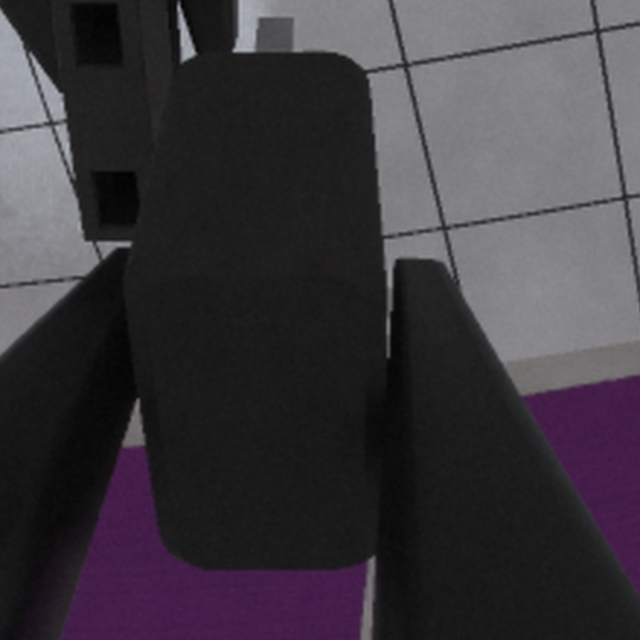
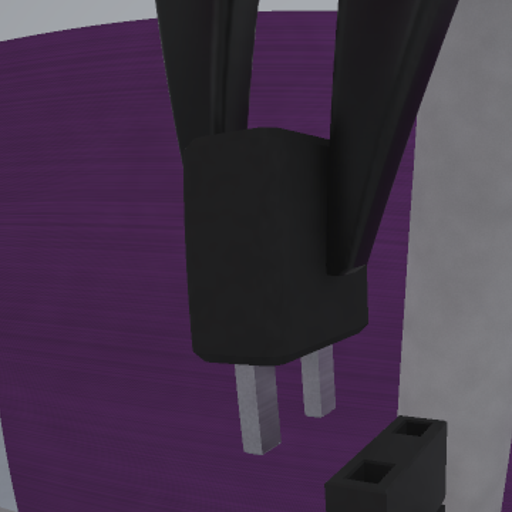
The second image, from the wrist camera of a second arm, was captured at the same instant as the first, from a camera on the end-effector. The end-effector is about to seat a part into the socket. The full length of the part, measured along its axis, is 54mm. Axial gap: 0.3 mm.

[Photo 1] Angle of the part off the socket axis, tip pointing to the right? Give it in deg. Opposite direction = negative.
-2.3
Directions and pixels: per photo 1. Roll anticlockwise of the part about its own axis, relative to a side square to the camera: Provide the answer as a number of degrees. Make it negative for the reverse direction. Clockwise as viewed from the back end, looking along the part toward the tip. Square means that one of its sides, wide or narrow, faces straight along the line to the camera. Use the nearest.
4.8
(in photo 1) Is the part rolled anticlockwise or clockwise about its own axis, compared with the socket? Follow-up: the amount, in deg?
1.5° clockwise
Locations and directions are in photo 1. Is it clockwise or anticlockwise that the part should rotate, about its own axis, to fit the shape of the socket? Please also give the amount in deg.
1.5° anticlockwise
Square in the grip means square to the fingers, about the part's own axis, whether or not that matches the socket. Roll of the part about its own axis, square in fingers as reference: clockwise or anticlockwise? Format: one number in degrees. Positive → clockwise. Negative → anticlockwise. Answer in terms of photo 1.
0.1
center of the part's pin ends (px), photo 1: (279, 126)
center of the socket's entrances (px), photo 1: (107, 120)
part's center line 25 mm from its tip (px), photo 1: (272, 243)
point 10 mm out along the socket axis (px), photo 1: (90, 161)
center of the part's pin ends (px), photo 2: (294, 429)
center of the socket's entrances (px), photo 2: (393, 447)
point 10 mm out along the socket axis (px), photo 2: (393, 394)
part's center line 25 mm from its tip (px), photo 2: (285, 300)
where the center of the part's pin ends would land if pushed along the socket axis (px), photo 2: (294, 431)
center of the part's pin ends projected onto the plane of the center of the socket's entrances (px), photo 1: (279, 124)
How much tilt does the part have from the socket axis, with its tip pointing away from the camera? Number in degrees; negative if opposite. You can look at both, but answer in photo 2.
-1.5
